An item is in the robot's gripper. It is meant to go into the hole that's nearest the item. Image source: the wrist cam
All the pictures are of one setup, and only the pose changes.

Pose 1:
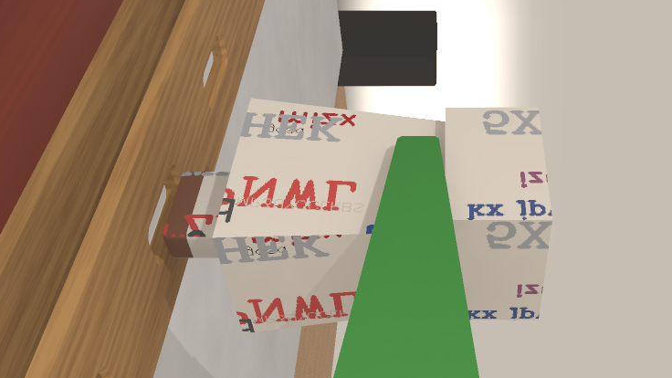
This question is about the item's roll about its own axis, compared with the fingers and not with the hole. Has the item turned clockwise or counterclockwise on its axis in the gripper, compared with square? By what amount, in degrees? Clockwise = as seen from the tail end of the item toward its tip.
0 degrees
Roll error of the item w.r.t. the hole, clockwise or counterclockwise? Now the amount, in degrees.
0 degrees
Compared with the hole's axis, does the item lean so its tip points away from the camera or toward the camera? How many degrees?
0 degrees
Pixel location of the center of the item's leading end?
(177, 213)
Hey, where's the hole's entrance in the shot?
(166, 213)
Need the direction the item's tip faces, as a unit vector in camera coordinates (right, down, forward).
[-1.00, 0.00, 0.00]

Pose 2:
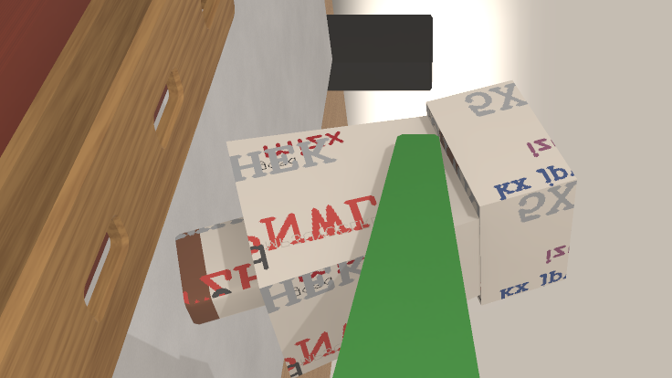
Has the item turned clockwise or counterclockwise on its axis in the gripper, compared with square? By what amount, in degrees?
0 degrees
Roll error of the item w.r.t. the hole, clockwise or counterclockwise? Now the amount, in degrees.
counterclockwise, 1 degree
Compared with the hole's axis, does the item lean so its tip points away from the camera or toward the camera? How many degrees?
toward, 10 degrees
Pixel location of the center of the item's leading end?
(184, 279)
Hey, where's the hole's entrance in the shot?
(107, 267)
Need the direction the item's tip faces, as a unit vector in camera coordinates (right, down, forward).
[-0.94, 0.26, -0.20]
